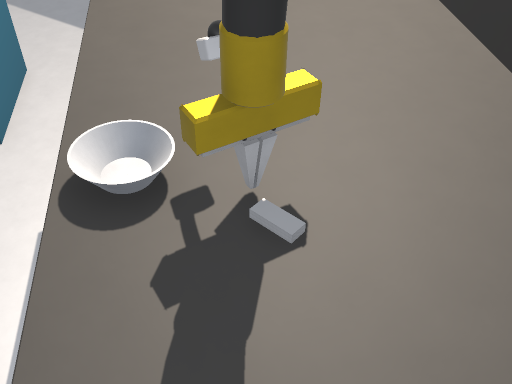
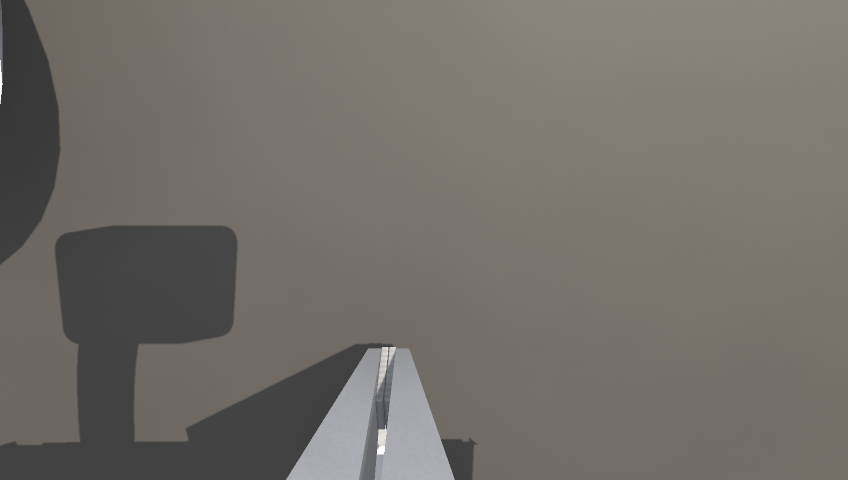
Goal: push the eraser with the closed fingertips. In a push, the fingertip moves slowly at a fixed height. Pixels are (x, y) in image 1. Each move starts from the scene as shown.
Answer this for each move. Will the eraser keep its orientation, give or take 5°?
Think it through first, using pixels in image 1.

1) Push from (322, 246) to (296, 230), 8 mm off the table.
Center of mass: (277, 220)
The line of the push goes through the center of mass.
That leaves almost no lever to turn it.
Answer: Yes

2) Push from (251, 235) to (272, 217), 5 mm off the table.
Center of mass: (277, 220)
Looking along the push, its line passes 6 mm left of the center of mass.
Pushing on the left turns it clockwise.
Answer: No

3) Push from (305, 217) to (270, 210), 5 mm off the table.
Center of mass: (277, 220)
Looking along the push, its line passes 14 mm right of the center of mass.
Pushing on the right turns it counterclockwise.
Answer: No

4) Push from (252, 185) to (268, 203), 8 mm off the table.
Center of mass: (277, 220)
Looking along the push, its line passes 4 mm left of the center of mass.
That leaves almost no lever to turn it.
Answer: Yes
